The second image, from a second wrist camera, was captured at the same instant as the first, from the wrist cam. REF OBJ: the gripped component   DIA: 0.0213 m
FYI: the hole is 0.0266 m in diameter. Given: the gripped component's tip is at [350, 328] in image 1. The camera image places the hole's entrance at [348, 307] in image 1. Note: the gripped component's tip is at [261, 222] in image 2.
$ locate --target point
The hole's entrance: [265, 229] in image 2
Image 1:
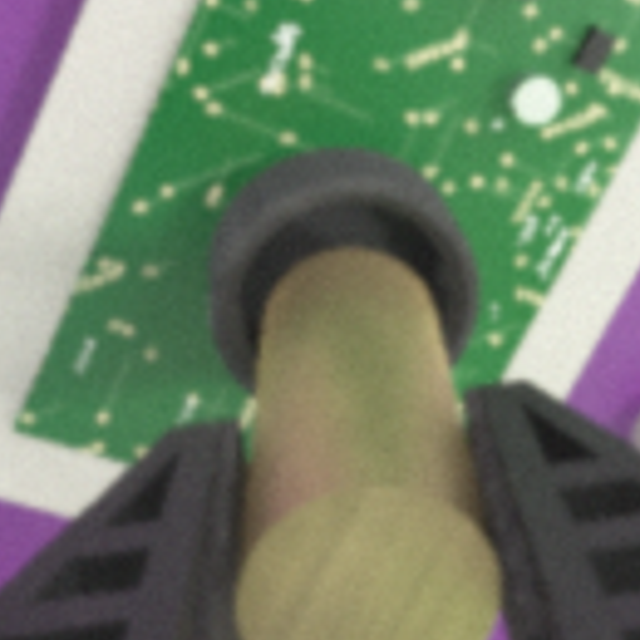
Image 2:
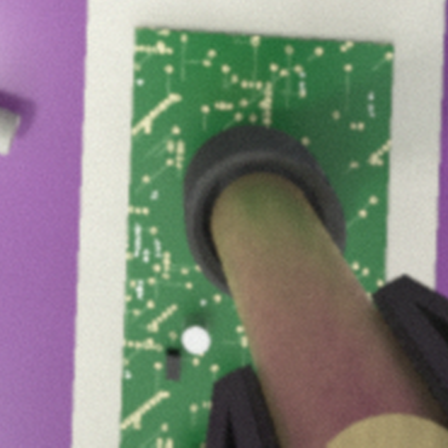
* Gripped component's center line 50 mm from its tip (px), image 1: [368, 578]
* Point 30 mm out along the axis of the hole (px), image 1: [385, 436]
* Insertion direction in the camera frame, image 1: [-0.22, -0.36, 0.91]
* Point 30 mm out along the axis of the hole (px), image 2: [301, 346]
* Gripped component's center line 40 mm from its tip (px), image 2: [345, 400]
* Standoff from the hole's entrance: 1.3 mm
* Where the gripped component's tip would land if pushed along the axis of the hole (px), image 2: [260, 219]
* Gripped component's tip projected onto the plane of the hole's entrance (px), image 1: [348, 324]
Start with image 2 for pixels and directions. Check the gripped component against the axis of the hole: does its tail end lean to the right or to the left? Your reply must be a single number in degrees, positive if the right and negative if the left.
+6
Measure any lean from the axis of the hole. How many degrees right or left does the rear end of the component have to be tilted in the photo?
6° left.
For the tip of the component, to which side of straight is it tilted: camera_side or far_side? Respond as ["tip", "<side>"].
["tip", "camera_side"]
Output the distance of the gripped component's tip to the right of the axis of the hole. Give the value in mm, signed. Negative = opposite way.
-0.3
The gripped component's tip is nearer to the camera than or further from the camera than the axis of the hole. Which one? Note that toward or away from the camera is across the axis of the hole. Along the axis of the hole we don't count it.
Nearer
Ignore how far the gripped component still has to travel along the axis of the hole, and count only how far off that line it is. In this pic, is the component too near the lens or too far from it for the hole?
Too near
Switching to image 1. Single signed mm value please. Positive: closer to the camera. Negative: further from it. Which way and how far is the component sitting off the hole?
-2.3
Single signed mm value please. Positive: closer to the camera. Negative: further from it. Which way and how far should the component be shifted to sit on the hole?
2.3
